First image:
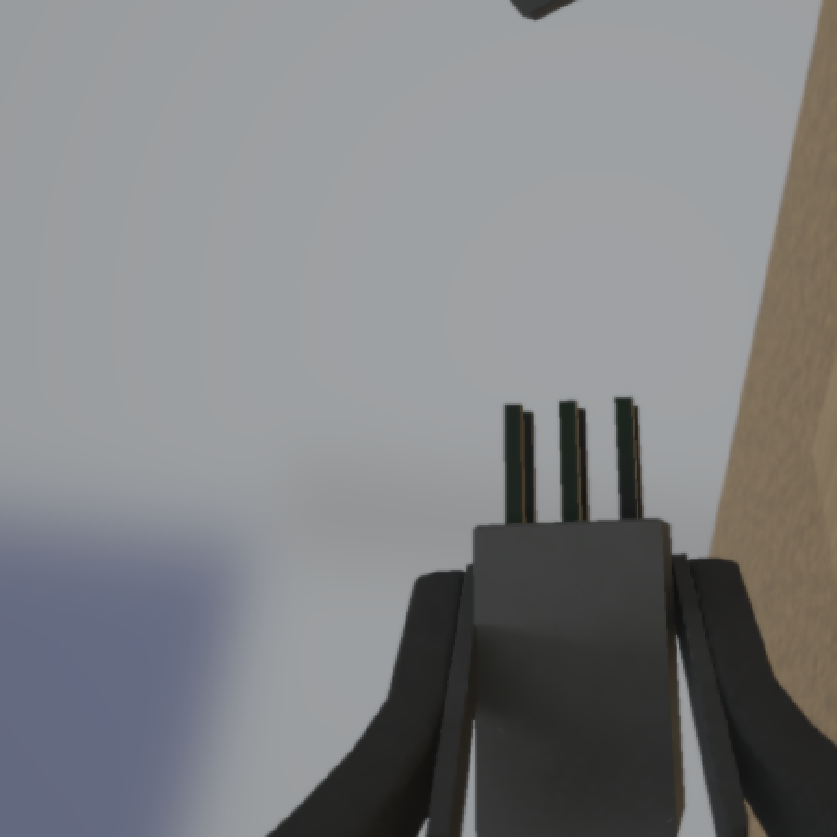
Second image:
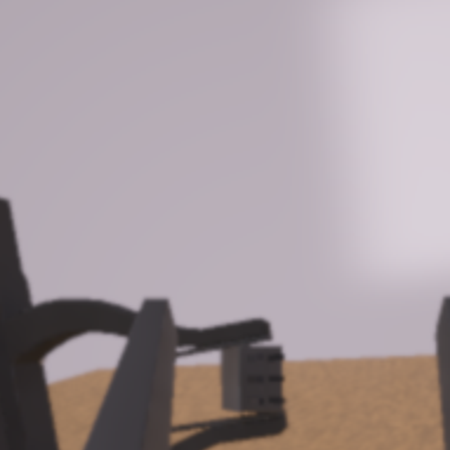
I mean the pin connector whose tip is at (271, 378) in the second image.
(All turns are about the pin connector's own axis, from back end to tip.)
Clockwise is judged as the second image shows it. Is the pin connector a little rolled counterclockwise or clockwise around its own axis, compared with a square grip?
Clockwise
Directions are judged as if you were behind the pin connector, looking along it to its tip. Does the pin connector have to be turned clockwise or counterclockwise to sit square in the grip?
Clockwise
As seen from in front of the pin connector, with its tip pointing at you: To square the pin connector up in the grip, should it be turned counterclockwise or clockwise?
Counterclockwise
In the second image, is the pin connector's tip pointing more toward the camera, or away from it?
Toward
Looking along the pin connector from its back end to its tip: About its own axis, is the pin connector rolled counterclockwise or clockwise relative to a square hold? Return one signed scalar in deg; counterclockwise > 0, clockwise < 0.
+9
